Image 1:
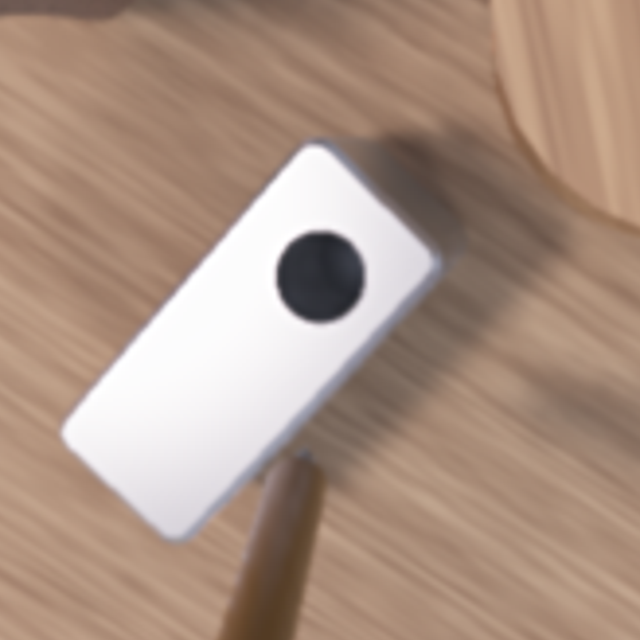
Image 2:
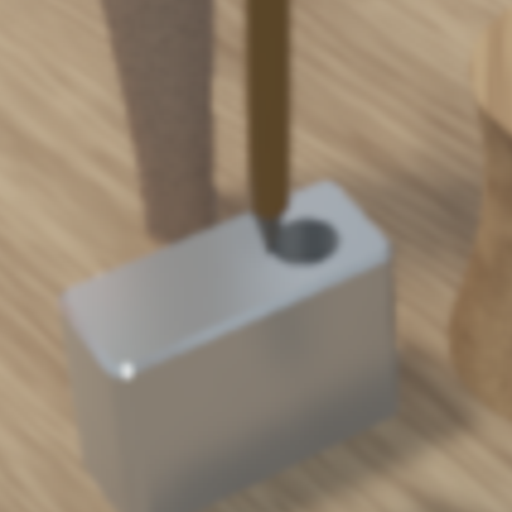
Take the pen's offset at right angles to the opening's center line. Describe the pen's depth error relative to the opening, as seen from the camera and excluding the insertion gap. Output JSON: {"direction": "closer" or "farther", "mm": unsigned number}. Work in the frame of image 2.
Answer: {"direction": "closer", "mm": 20}
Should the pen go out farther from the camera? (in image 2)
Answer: Yes
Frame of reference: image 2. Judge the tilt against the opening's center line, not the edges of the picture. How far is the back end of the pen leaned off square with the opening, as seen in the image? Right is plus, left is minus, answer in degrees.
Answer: 2.4°
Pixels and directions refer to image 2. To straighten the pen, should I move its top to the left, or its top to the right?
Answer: Top to the left
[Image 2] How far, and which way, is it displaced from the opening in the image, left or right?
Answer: 6 mm left
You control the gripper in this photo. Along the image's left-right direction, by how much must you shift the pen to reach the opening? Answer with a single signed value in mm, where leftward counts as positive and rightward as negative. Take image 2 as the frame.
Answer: -6 mm
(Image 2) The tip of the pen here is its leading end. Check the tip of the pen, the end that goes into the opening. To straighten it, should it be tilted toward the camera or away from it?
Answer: Toward the camera
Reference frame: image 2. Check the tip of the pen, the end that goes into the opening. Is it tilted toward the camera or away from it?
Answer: Away from it
